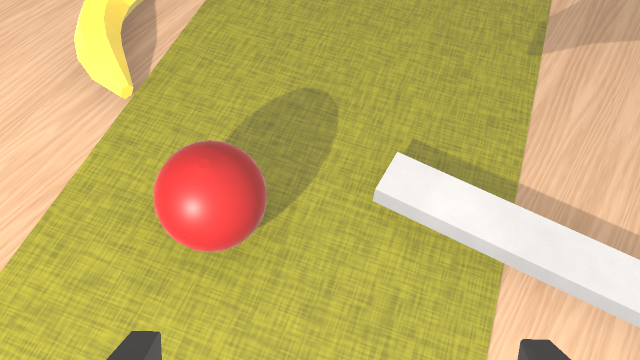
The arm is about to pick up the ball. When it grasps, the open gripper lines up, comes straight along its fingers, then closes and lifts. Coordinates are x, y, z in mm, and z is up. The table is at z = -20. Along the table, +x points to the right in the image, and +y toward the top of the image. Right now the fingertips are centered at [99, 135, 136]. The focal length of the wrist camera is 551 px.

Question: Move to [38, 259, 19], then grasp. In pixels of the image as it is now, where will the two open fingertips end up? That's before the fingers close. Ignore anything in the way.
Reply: [124, 179] and [277, 183]

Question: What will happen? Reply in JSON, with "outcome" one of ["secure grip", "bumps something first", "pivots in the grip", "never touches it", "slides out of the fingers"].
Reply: {"outcome": "secure grip"}
